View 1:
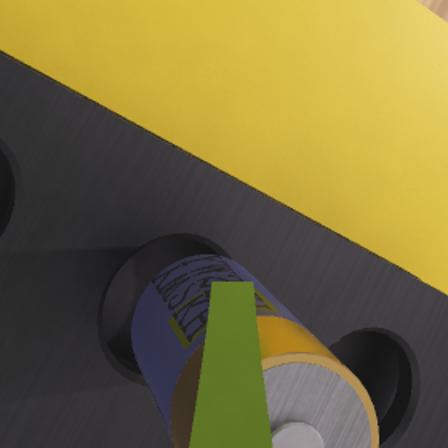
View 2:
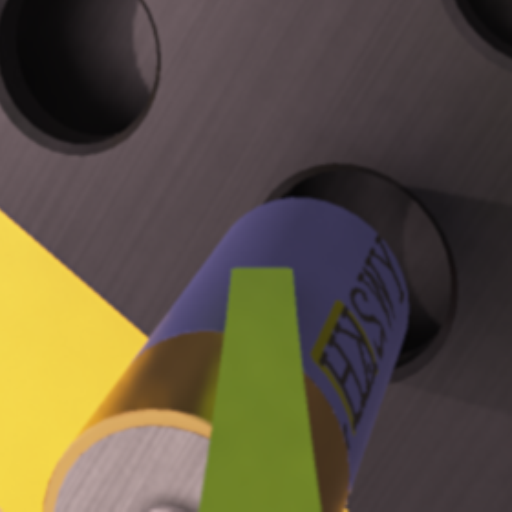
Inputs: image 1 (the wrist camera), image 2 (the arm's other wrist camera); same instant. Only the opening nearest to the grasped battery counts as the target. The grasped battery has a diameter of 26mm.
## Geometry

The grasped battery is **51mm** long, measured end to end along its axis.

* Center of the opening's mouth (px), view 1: (172, 309)
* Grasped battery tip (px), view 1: (200, 324)
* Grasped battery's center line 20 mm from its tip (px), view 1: (228, 366)
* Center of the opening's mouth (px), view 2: (349, 274)
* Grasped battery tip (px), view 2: (308, 295)
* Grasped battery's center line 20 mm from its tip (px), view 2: (265, 377)
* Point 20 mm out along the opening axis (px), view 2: (294, 334)
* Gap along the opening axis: 8 mm
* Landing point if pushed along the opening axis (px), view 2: (331, 272)
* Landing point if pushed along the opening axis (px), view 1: (185, 307)
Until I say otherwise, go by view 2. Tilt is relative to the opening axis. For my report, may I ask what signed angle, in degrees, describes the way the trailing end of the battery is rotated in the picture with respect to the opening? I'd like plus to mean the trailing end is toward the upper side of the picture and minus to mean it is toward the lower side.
-4°
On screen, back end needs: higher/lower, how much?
Higher, 4°
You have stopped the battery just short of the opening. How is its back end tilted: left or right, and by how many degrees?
Right, 7°
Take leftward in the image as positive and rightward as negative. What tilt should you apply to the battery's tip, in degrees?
-7°
